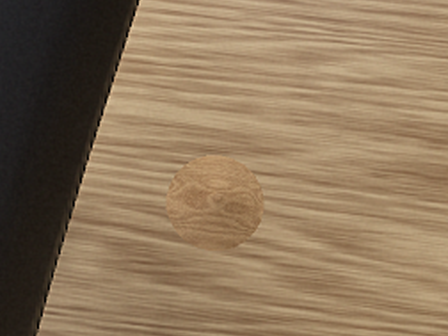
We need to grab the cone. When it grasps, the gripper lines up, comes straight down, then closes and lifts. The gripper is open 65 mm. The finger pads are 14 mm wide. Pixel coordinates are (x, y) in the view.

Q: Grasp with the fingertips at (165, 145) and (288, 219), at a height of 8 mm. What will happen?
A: It slips out of the fingers as they lift.
